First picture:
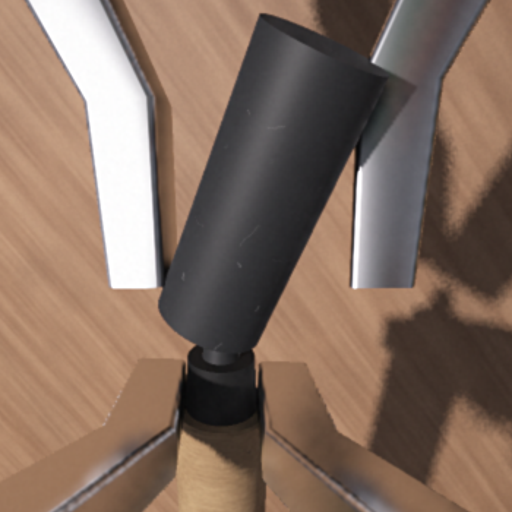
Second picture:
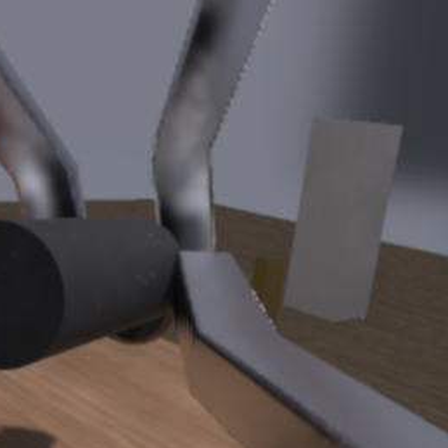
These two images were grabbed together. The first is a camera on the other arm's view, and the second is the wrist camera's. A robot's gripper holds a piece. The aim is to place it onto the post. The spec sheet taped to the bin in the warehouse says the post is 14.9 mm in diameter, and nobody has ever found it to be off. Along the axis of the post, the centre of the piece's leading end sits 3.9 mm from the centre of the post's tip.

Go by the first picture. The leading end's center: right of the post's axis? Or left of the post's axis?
left
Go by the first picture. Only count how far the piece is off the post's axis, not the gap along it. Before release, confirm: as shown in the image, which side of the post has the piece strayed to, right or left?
Left
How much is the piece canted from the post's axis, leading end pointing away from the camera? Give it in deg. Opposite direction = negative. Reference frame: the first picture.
5
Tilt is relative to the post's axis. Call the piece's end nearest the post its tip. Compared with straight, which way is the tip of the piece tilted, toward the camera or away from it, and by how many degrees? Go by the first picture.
Away from the camera, 5°
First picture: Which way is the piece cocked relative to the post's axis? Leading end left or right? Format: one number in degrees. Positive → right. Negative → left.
-21
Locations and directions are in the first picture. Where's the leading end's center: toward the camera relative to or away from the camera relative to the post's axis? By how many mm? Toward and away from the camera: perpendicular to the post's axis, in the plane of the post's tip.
toward, 8.4 mm
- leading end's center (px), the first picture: (209, 320)
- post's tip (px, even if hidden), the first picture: (221, 318)
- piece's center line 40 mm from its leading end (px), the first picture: (308, 85)
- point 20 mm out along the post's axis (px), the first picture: (220, 213)
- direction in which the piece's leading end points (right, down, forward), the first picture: [-0.35, 0.72, 0.60]
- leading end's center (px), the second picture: (135, 270)
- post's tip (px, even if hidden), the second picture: (131, 313)
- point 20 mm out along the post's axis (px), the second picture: (128, 333)
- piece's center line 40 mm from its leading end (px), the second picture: (19, 291)
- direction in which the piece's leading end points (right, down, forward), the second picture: [0.42, -0.13, 0.90]
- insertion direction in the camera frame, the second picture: [0.06, -0.16, 0.98]
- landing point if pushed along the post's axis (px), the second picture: (136, 268)
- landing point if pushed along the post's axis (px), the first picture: (209, 339)
